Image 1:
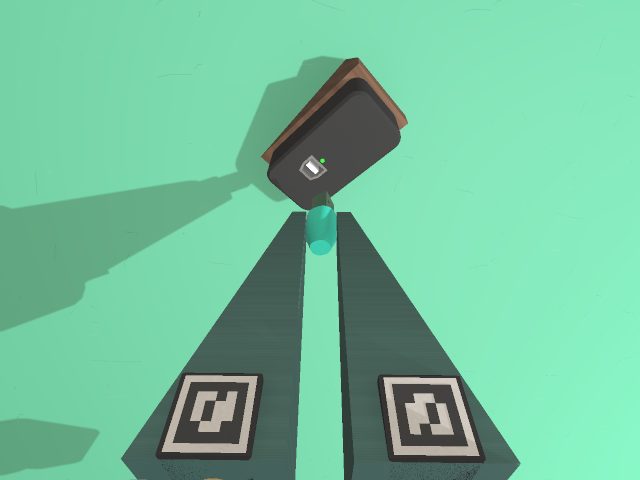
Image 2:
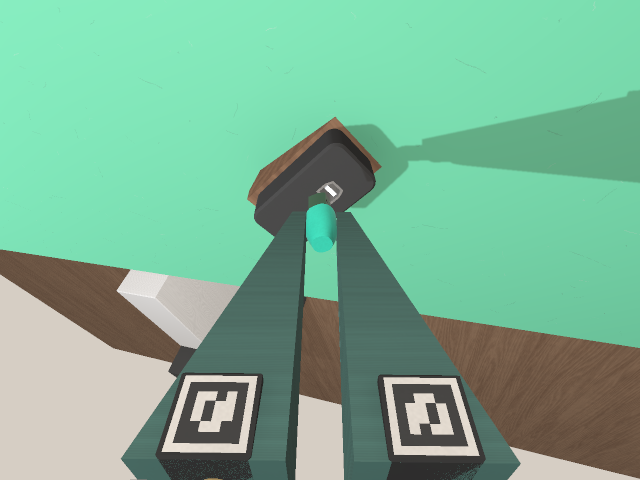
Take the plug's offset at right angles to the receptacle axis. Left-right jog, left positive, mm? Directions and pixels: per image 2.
-5.1 mm

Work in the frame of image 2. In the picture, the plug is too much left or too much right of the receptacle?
Too much left

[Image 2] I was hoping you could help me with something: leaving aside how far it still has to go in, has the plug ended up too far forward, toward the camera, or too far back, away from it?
forward

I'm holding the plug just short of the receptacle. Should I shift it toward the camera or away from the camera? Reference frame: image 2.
I should shift it away from the camera.

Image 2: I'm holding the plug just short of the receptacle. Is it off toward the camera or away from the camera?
It's off toward the camera.

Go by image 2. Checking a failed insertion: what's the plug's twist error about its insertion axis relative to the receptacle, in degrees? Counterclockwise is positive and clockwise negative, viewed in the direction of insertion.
-19°

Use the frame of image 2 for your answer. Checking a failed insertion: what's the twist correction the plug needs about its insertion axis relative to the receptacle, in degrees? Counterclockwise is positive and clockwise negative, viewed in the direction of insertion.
19°

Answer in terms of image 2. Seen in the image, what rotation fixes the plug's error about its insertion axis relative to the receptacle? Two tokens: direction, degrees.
anticlockwise 19
